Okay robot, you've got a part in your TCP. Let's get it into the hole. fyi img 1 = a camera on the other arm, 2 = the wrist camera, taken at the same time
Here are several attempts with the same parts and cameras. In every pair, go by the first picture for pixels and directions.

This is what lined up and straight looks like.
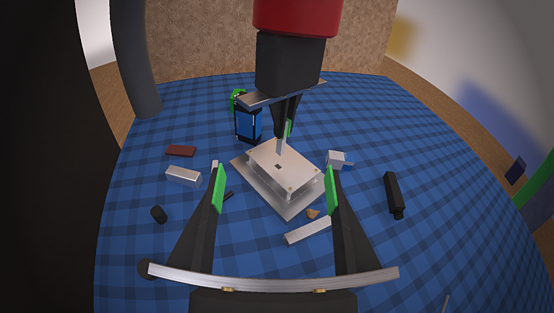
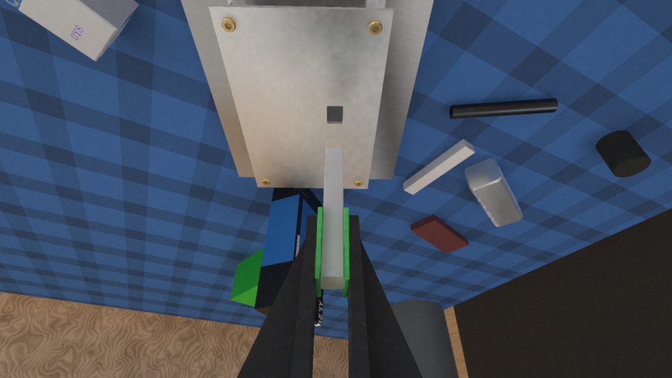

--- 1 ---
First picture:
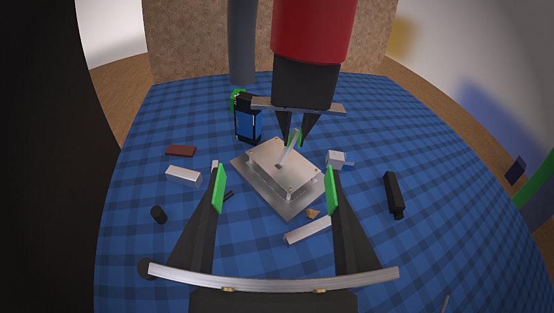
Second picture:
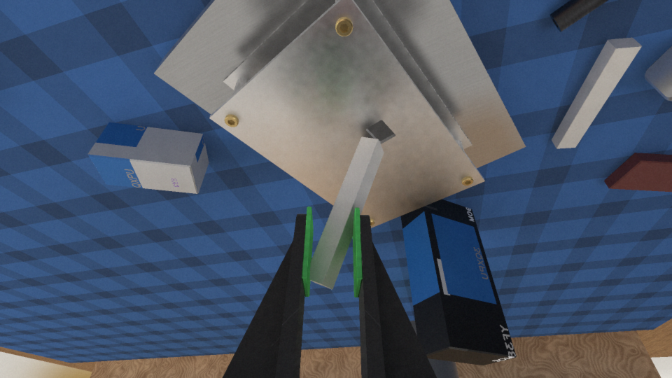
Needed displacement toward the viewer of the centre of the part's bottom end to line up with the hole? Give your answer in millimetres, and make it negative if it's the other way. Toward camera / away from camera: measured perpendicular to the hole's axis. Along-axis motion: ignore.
3
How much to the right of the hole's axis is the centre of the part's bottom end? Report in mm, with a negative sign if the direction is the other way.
3
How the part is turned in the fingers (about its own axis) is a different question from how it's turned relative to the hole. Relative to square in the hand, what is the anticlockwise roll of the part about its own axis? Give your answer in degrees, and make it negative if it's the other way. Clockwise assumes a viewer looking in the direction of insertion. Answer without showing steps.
22
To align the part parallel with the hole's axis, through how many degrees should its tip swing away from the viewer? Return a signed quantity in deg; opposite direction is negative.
22
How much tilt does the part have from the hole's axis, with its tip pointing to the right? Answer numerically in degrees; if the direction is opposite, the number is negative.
-18
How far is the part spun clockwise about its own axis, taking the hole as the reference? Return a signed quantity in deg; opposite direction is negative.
23
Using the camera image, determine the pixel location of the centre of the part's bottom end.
(280, 163)
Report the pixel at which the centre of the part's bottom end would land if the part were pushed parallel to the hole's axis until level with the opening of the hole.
(280, 165)

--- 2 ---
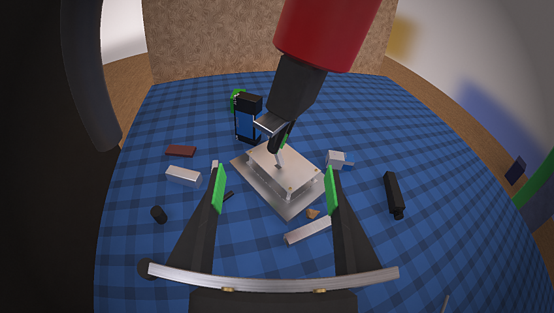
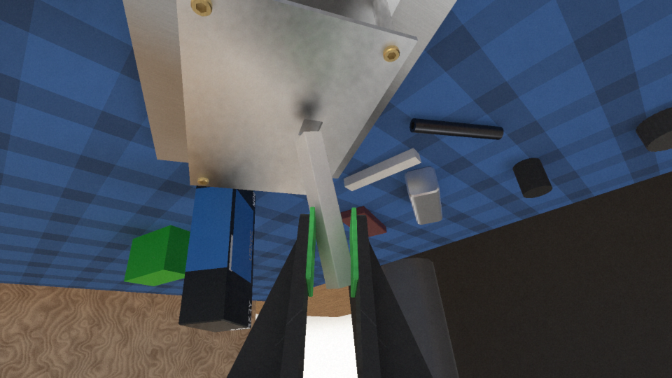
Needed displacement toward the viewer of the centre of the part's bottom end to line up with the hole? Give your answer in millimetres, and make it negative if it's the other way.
-1
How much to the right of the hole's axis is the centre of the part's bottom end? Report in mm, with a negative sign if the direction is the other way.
3
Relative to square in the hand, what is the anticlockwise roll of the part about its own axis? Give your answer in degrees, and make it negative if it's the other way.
-27
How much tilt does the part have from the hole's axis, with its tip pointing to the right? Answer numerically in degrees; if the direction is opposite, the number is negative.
19
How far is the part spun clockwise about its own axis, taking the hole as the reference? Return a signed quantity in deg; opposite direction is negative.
5
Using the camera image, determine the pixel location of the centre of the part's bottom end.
(281, 163)
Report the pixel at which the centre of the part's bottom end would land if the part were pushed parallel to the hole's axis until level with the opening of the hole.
(280, 167)

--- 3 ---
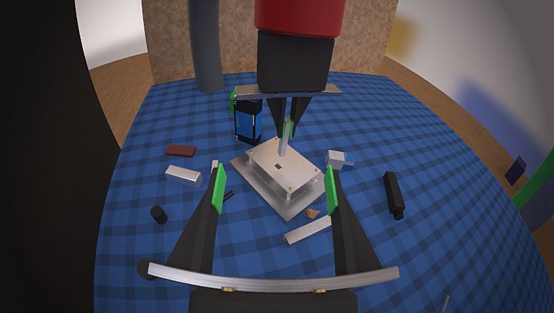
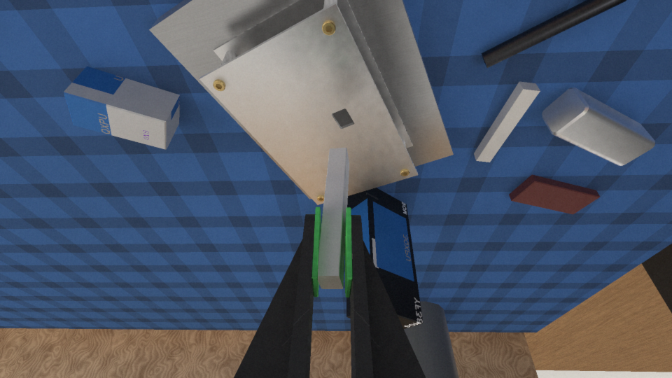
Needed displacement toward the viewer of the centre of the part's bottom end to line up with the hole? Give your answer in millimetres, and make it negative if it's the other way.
-1
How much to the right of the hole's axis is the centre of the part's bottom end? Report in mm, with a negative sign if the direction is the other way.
2
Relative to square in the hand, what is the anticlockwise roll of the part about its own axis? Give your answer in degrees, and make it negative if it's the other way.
9
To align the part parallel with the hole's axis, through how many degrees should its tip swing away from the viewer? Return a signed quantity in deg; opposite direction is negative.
0
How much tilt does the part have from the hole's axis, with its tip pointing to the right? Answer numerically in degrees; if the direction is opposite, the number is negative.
-2
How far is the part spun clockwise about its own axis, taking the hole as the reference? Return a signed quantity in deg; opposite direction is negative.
19
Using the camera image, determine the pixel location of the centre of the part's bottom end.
(281, 154)
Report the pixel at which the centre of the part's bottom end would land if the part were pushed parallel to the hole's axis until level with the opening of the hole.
(279, 167)

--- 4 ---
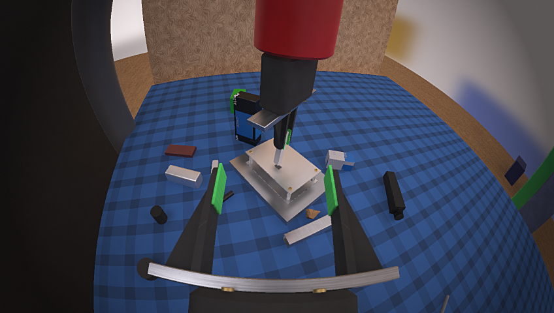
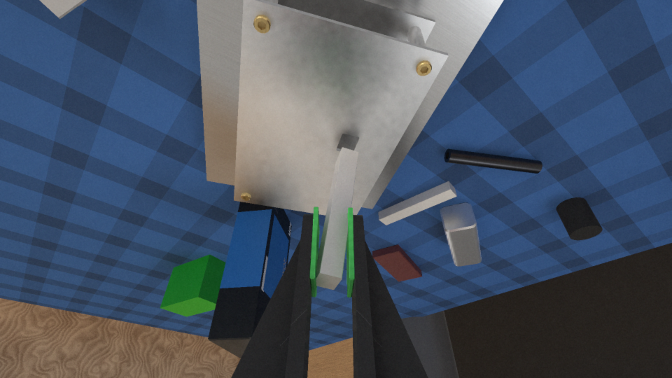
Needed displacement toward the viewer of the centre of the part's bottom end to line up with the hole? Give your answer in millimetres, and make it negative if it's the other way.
1
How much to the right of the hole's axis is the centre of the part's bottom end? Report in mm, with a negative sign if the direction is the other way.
-2
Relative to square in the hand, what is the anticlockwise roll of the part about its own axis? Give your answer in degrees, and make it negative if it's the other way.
-15
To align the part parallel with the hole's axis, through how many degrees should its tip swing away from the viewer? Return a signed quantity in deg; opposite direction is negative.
6
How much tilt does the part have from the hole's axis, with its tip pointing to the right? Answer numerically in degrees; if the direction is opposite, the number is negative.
-4
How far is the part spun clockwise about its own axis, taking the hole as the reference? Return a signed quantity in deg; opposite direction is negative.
0
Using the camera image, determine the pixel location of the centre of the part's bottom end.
(277, 162)
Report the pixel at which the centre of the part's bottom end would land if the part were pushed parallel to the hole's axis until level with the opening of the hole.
(277, 165)
